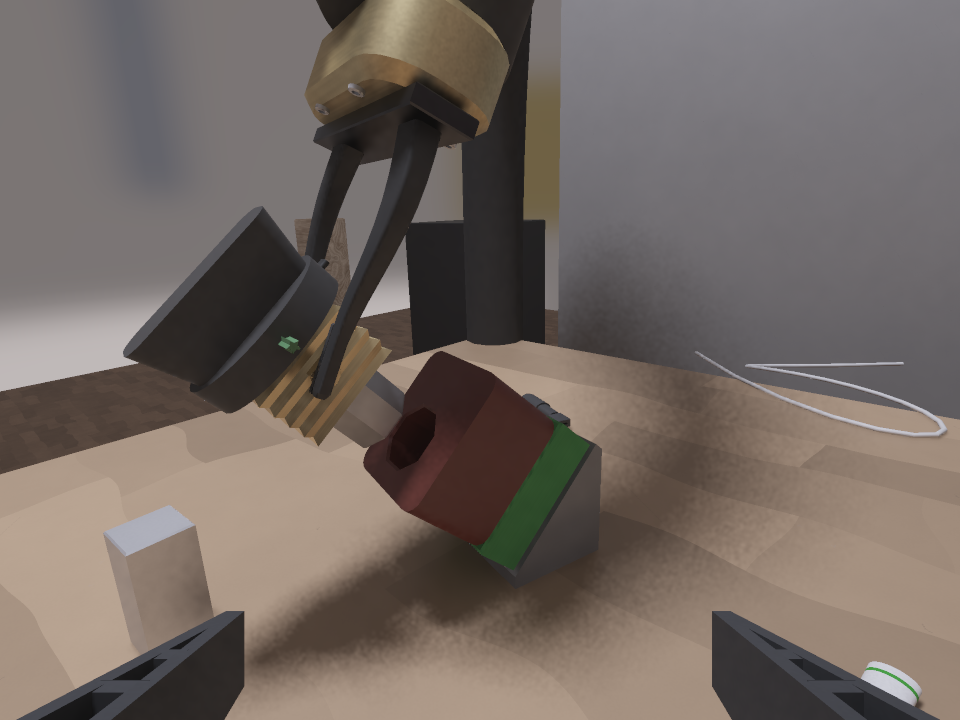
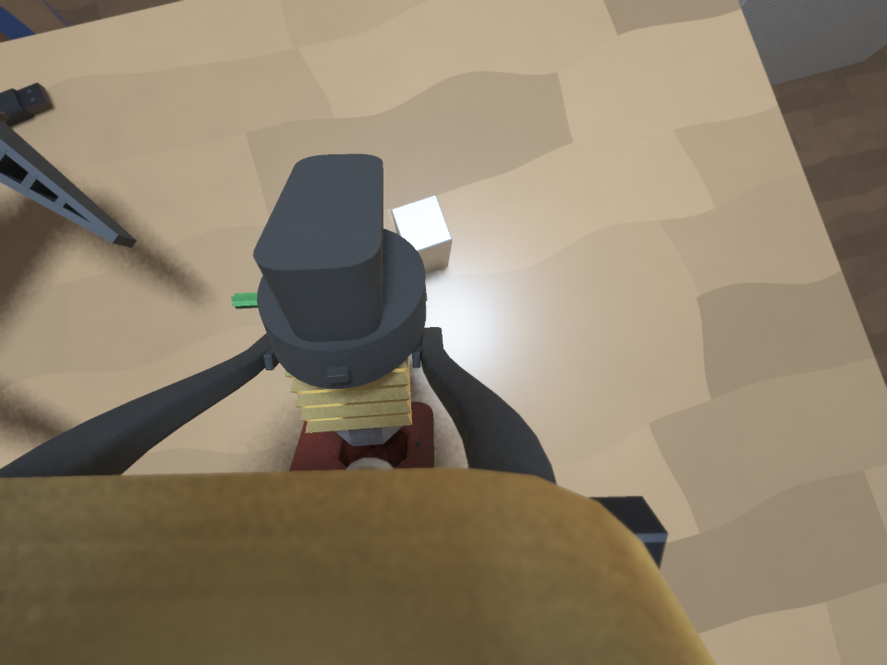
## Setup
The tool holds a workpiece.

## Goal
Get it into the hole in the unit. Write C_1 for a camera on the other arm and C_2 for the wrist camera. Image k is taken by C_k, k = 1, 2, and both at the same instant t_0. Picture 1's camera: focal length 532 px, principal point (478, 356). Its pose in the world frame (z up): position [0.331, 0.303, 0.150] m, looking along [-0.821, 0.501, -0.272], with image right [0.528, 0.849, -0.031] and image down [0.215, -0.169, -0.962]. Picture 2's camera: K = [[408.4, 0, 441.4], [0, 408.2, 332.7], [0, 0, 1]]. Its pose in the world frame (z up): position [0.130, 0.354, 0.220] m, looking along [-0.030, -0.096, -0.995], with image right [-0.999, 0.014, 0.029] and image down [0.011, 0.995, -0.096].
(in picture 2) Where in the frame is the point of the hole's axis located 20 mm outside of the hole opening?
(368, 408)
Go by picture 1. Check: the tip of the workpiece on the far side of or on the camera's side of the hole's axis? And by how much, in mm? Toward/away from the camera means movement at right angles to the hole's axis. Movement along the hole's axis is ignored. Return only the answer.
0 mm
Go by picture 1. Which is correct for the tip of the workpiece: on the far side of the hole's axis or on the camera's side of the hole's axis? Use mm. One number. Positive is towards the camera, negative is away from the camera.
0
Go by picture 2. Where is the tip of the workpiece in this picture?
(369, 416)
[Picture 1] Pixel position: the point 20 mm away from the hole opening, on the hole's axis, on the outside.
(372, 413)
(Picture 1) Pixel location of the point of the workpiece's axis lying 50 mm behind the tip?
(273, 337)
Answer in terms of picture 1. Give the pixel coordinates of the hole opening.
(410, 436)
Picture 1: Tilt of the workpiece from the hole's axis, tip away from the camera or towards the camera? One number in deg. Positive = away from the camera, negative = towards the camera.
1
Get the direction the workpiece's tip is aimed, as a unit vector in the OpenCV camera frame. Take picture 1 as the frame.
[0.60, 0.59, 0.54]
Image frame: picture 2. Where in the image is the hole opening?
(373, 445)
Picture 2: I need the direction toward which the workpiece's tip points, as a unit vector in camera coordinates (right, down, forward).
[-0.01, 0.75, 0.67]
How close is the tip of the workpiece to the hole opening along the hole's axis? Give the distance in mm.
16 mm
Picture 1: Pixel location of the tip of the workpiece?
(380, 418)
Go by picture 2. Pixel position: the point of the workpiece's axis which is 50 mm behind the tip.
(349, 303)
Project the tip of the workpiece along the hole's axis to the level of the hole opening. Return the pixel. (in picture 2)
(373, 445)
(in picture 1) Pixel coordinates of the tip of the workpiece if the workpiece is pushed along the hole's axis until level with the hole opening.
(410, 436)
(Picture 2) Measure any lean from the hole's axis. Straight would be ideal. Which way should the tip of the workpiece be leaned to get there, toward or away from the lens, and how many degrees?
Toward the lens, 5°
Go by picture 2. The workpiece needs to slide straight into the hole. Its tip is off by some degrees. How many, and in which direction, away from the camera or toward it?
5 degrees, away from the camera.
